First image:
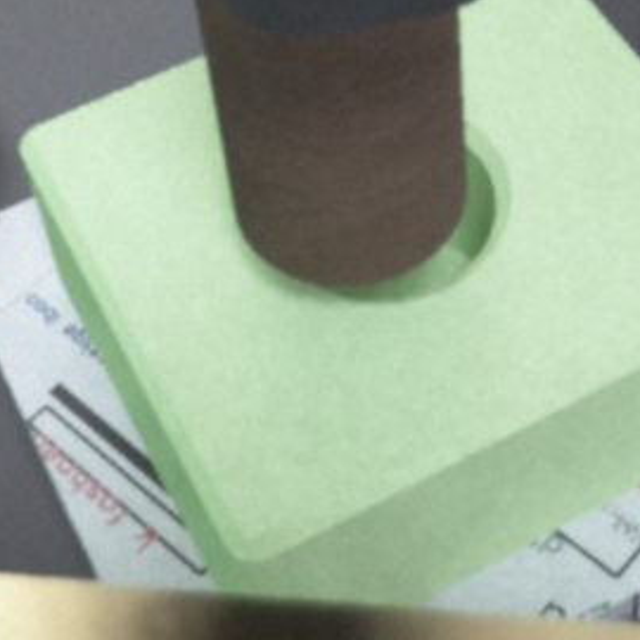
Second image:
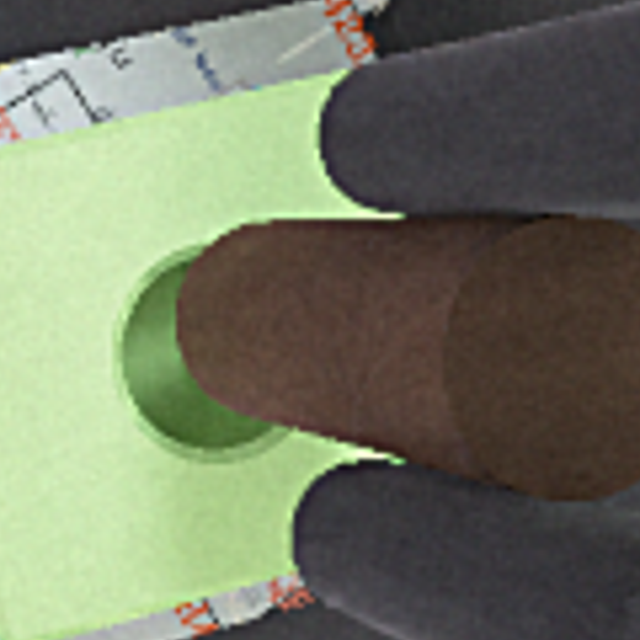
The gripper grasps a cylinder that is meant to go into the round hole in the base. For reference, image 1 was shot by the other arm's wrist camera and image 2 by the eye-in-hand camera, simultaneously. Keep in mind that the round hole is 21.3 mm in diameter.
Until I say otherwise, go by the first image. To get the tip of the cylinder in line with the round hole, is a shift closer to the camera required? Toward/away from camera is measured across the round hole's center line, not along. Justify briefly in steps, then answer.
The first image: tip at [350, 189], round hole at [382, 197]
The second image: tip at [270, 319], round hole at [219, 353]
Let g be the gap along the axis, d the offset away from the first image's camera, and s the offset to the right in the first image
s ≈ -2.8 mm
In the first image it looks 0.9 mm out along the axis: 0.61 g + 0.79 d + 0.01 s = 0.9
In the second image it looks -4.5 mm across the axis (down is positive): 1.0 d + 0.03 s = -4.5
Solving: g = 7.2 mm, d = -4.4 mm
Final answer: No
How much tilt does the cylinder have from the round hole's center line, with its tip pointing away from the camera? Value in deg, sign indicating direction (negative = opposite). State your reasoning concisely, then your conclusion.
If it were straight, the cylinder would be seen about 38° from end-on
It's seen about 38° from end-on
Its back end leans 38 - 38 = 0°
Final answer: 0
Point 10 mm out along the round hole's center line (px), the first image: [375, 128]
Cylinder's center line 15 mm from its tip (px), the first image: [337, 78]
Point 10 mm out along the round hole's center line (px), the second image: [246, 358]
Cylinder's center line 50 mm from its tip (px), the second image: [449, 342]
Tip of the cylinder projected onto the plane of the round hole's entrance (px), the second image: [250, 316]
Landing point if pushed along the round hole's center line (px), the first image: [355, 238]
